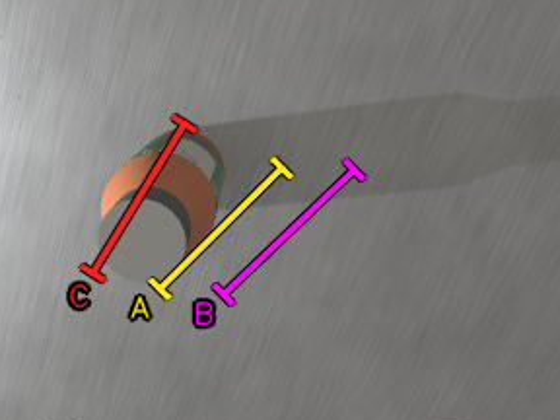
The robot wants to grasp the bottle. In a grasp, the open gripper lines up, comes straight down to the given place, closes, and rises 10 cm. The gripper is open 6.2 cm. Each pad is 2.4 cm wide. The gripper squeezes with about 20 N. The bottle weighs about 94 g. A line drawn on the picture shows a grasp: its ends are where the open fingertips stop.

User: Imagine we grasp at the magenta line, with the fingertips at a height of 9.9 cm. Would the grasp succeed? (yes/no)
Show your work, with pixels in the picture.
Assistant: Open fingertips: [223, 294] and [354, 169]
Way in: clear.
Between the pads: nothing. They close 0.9 cm to the side of it.
Answer: no
